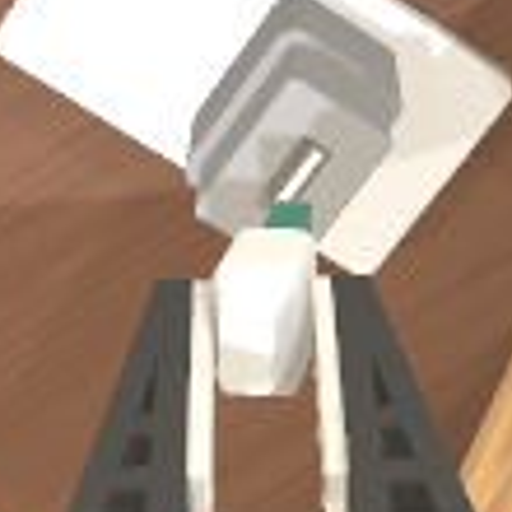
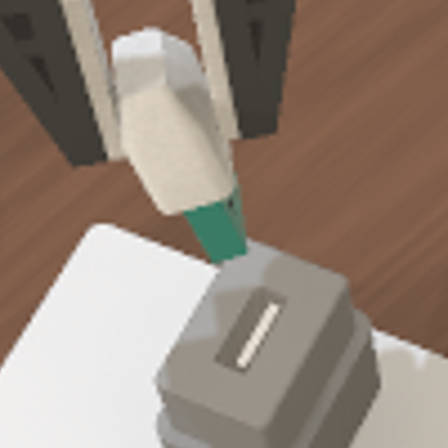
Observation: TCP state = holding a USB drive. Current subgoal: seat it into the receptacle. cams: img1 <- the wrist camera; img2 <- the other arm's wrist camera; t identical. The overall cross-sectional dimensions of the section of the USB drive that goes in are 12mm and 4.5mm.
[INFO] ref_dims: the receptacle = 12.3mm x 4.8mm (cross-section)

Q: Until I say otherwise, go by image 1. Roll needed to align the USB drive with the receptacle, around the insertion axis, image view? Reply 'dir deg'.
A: cw 35.9

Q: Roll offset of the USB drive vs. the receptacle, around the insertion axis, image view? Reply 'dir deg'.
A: ccw 35.9

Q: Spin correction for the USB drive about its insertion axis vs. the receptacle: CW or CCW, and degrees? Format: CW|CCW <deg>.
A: CW 35.9

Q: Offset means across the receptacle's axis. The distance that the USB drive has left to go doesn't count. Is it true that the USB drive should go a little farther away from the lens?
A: Yes

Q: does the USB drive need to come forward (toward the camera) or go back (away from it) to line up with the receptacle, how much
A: back, 1.9 mm

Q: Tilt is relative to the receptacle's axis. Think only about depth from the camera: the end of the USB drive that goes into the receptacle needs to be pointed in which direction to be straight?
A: Toward the camera

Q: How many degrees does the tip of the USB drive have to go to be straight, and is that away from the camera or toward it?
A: 6.1°, toward the camera

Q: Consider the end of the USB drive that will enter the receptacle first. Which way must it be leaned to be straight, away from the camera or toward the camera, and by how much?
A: Toward the camera, 6.1°

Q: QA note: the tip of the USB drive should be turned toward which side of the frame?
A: Left

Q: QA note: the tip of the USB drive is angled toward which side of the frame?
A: Right
